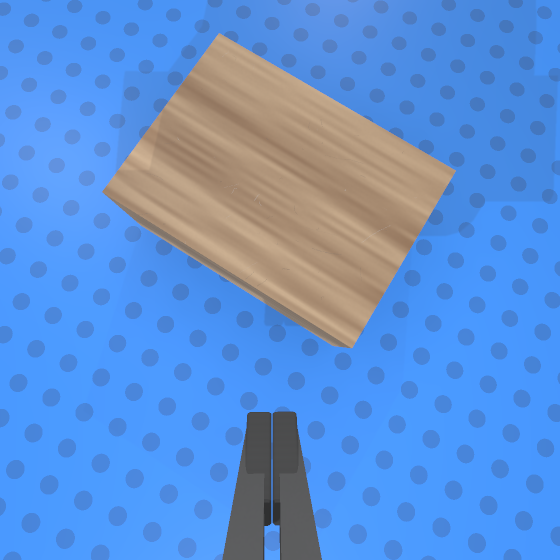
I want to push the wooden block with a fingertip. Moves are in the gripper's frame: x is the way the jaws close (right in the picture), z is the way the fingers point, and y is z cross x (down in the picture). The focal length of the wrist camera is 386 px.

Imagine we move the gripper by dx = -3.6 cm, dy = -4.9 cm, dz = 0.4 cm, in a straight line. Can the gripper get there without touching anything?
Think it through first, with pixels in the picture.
Path of the gripper's tip: (271, 424) to (104, 276)
Height above the table: 2.7 cm to 5.8 cm
Nothing is in the way.
Answer: Yes
